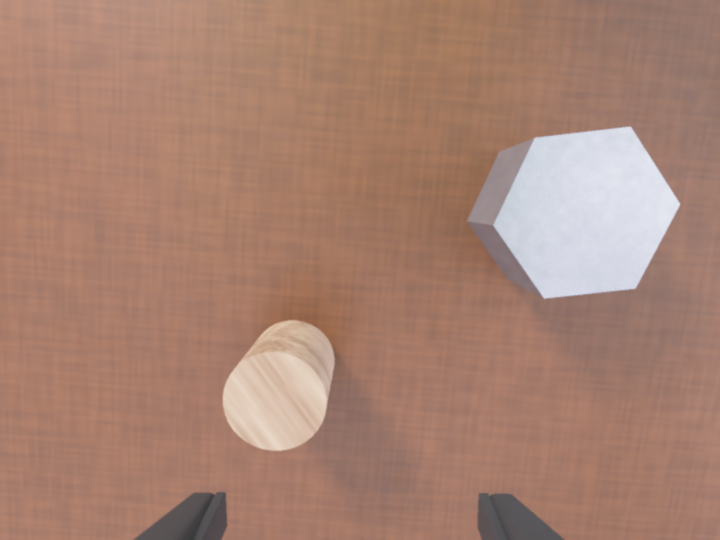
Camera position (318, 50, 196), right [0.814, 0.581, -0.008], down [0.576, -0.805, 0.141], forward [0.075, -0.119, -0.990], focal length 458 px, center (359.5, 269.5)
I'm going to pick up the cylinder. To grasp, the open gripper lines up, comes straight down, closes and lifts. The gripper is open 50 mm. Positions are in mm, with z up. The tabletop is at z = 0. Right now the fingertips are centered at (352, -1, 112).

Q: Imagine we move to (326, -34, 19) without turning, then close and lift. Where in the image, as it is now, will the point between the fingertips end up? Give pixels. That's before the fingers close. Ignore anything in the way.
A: (257, 384)

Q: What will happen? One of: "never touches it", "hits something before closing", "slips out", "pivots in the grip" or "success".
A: hits something before closing
